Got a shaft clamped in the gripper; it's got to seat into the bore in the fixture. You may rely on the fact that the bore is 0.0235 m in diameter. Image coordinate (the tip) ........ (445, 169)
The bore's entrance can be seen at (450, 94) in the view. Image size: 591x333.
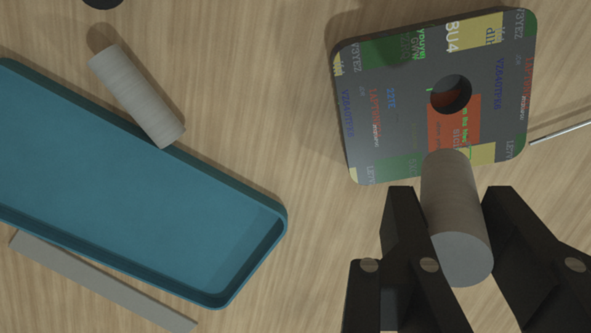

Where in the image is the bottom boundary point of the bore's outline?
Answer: (446, 114)
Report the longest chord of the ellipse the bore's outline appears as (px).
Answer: 45
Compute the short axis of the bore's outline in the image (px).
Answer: 37
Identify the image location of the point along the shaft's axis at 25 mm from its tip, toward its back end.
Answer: (448, 198)
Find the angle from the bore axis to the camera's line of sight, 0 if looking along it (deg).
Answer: 28.0
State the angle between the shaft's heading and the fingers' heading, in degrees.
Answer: 21.3
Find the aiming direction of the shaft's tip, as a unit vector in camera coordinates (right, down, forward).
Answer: [0.32, -0.43, 0.85]
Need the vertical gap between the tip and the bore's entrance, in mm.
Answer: 60.0
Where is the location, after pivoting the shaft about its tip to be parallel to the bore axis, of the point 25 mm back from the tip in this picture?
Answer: (470, 200)
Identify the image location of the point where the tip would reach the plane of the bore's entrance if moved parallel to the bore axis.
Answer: (407, 121)
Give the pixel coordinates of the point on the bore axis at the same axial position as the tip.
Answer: (507, 135)
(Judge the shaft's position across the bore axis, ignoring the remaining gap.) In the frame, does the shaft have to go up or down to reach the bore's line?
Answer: It has to go up in the frame.
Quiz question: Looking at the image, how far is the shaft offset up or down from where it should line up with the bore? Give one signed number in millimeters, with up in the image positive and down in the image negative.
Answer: -16.1 mm
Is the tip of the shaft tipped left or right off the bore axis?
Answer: Right
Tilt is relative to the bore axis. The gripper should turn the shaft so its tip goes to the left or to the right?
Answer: So the tip goes to the left.
